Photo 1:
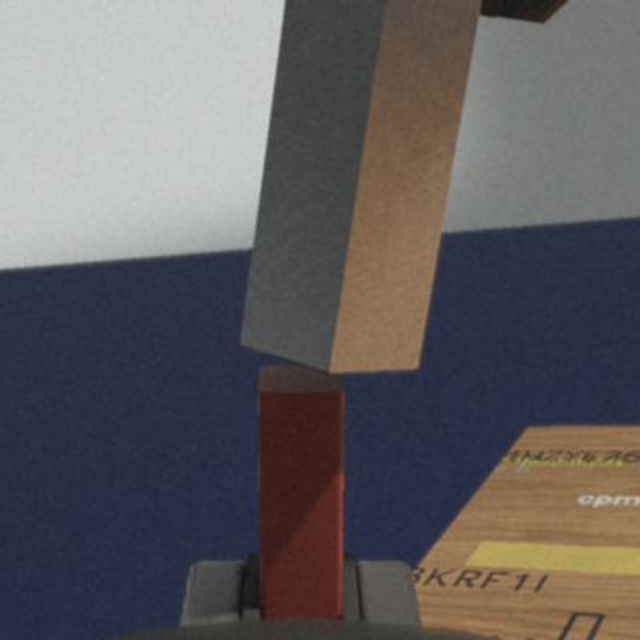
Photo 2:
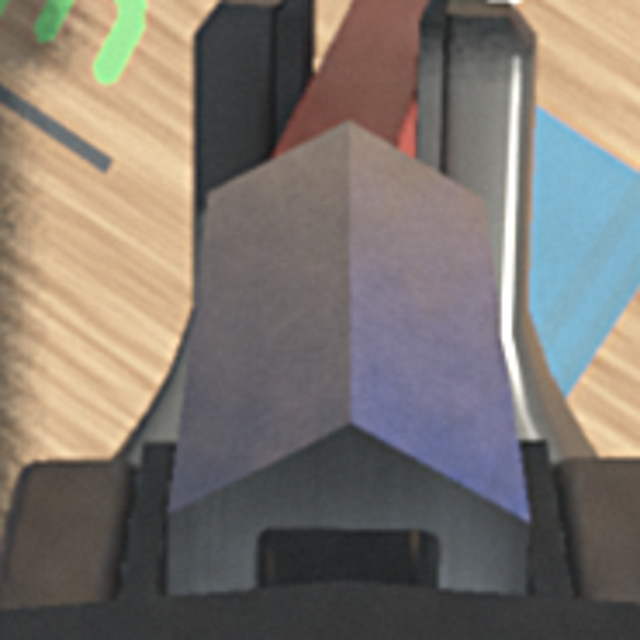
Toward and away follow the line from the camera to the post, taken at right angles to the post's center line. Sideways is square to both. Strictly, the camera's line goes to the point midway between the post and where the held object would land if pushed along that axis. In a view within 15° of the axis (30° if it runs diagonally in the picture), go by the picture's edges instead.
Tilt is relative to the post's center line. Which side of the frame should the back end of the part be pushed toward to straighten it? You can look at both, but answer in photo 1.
Left

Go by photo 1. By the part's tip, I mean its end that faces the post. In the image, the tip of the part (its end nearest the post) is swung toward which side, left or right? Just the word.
left

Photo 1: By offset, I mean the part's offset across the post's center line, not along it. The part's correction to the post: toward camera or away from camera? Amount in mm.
Toward camera, 1 mm.

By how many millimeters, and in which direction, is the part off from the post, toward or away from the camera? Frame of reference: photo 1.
1 mm away from the camera

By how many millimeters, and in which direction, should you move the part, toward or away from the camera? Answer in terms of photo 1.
1 mm toward the camera

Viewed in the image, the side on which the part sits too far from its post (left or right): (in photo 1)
Right

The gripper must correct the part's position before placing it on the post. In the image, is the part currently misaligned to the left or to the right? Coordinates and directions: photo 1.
To the right
